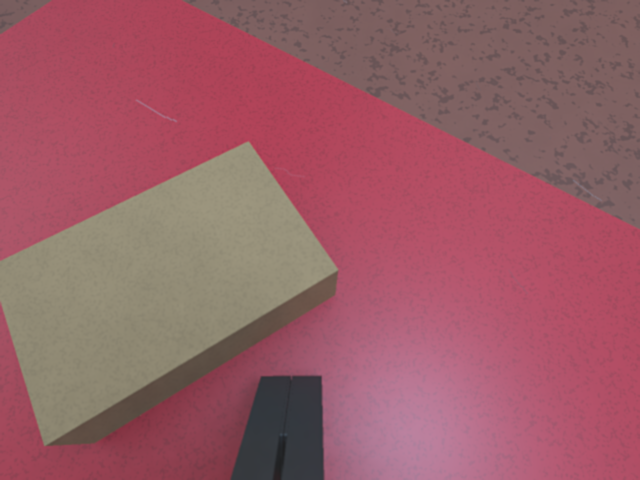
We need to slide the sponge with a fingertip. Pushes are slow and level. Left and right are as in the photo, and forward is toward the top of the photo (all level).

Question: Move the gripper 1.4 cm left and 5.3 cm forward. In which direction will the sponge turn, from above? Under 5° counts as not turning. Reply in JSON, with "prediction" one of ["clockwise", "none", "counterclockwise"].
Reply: {"prediction": "counterclockwise"}

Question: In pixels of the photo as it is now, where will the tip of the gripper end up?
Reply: (263, 259)

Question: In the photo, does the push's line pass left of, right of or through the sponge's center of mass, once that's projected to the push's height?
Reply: Right of it

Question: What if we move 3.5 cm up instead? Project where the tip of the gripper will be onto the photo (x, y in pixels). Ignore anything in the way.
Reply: (284, 384)
